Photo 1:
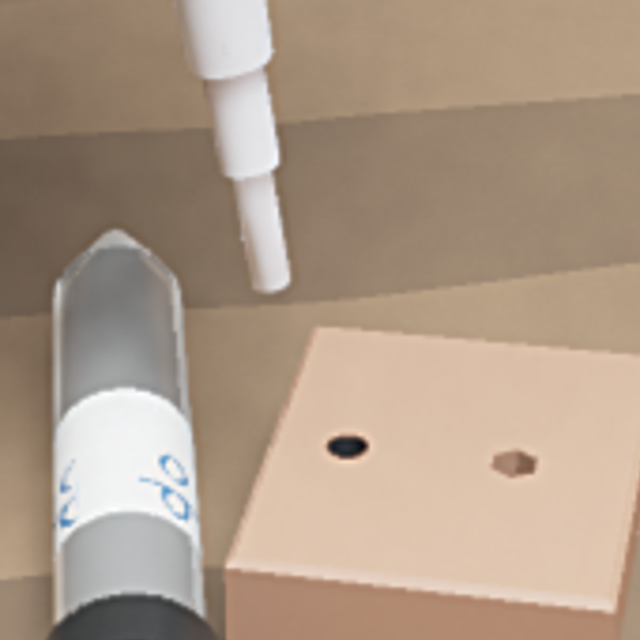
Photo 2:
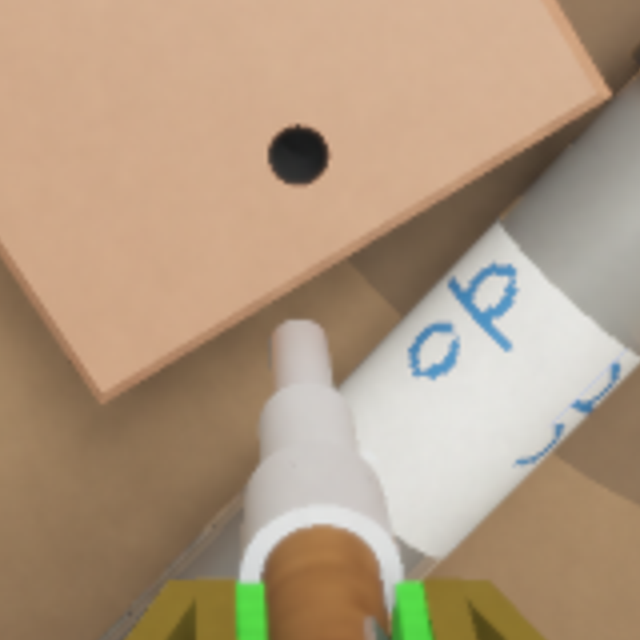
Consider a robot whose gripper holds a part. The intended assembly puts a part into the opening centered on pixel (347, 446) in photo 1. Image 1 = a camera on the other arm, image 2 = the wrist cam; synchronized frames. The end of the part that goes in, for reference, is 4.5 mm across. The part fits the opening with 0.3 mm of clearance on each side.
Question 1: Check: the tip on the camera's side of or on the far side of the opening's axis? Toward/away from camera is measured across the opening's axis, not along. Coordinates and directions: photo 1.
far side
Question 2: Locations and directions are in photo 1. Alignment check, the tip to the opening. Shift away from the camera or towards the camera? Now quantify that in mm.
towards, 7.4 mm
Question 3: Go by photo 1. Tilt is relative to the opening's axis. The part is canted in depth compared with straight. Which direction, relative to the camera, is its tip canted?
Toward the camera
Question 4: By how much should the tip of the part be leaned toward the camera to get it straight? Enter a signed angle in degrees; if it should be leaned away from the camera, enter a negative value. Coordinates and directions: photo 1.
-2°
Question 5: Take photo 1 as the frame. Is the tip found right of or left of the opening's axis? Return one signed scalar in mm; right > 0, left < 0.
-8.9
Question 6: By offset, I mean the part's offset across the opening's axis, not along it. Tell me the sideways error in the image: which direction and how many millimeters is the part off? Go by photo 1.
Left, 8.9 mm
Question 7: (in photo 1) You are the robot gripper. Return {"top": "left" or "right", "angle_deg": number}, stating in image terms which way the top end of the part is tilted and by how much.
{"top": "left", "angle_deg": 9}
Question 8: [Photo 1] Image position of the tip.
(271, 282)
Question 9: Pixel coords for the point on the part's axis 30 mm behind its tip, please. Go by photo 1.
(226, 36)
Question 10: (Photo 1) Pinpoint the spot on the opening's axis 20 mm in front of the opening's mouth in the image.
(349, 299)
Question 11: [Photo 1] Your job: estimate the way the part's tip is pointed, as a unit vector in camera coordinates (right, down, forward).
[0.21, 0.73, 0.65]
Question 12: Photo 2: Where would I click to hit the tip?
(298, 345)
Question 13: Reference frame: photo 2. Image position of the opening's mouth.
(298, 155)
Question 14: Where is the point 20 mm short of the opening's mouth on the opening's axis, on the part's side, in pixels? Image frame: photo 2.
(287, 201)
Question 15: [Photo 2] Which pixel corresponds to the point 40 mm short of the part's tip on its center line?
(323, 597)
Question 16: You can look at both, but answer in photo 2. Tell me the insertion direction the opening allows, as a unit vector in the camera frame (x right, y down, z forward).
[0.08, -0.29, 0.95]
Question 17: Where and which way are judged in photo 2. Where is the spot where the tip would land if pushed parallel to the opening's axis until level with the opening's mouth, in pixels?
(307, 292)
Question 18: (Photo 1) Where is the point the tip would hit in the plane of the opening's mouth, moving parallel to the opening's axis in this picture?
(273, 412)
